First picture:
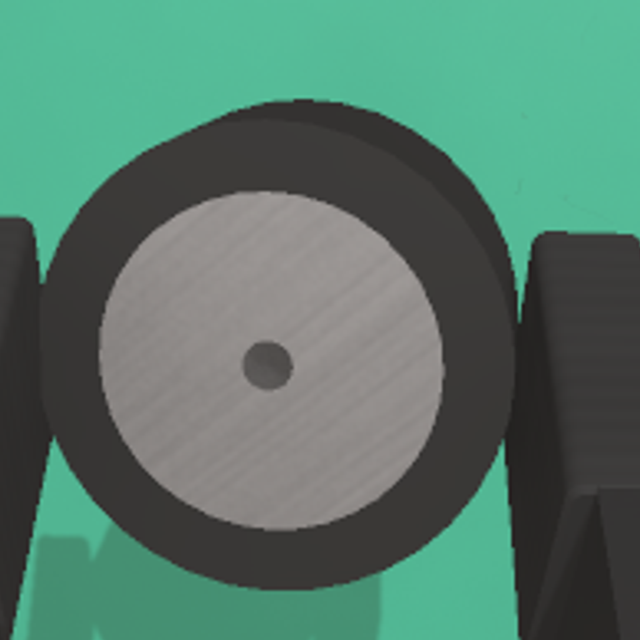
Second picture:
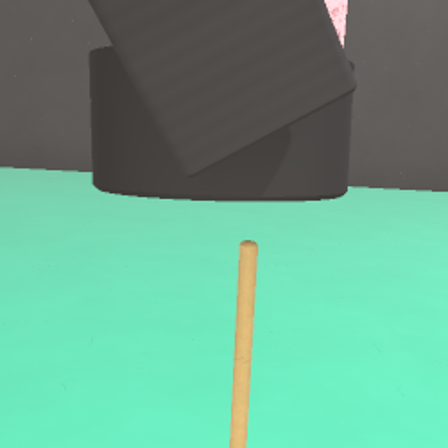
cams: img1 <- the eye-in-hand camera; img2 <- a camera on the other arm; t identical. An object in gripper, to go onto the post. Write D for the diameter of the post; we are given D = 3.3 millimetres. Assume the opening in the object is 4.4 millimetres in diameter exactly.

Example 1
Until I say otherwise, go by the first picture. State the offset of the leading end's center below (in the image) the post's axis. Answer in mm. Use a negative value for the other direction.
5.1
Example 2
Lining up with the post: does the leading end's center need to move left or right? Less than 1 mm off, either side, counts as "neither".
neither
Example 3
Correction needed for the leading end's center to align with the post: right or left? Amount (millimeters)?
0.0 mm
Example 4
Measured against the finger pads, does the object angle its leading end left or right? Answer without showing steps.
Right
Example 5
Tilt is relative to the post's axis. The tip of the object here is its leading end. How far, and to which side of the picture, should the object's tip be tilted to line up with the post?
4° to the left
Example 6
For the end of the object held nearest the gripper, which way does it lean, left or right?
left
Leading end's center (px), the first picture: (306, 310)
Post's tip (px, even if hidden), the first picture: (314, 245)
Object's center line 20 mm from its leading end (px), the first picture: (269, 363)
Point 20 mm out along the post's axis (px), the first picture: (297, 282)
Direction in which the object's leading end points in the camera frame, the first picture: [0.26, -0.19, 0.95]
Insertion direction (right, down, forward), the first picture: [0.19, -0.18, 0.96]
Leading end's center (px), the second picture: (222, 191)
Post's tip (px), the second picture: (249, 241)
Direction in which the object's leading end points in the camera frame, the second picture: [-0.03, 0.97, 0.23]
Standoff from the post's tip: 8.6 mm
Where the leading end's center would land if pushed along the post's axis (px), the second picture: (220, 241)
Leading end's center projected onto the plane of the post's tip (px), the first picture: (313, 292)
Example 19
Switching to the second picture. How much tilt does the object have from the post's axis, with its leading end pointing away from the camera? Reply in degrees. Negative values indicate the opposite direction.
-4
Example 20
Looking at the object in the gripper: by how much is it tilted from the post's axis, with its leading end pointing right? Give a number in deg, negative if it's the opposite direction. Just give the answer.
2
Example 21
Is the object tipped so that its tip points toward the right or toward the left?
Its tip points toward the right.
